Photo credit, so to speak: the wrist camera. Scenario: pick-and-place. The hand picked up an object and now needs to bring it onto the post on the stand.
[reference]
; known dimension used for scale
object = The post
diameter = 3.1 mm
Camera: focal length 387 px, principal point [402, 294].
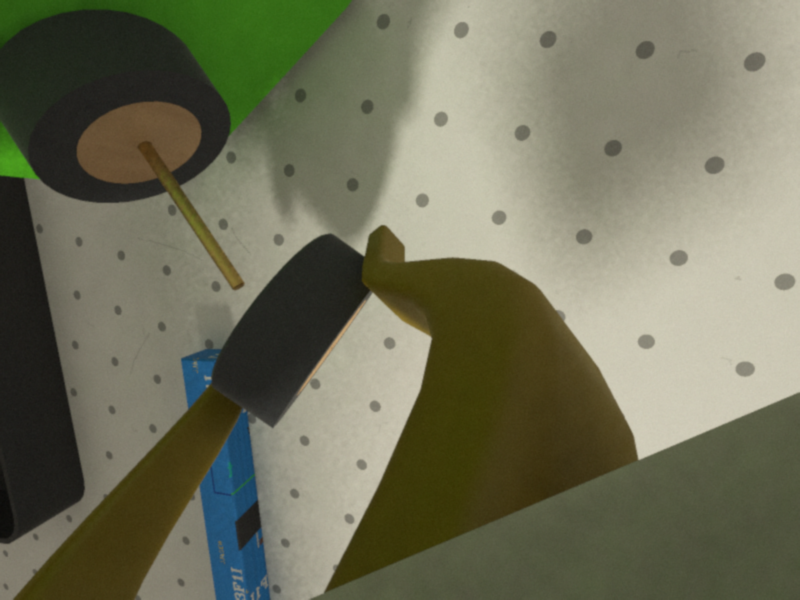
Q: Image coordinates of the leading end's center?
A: [277, 307]
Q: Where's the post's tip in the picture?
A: [239, 287]
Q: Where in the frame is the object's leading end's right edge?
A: [332, 239]
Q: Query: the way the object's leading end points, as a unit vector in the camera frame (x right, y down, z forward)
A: [-0.81, -0.58, -0.04]
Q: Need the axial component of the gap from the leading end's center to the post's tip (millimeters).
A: 8.9
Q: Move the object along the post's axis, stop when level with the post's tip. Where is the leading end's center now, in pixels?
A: [256, 276]
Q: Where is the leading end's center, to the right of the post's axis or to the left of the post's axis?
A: right
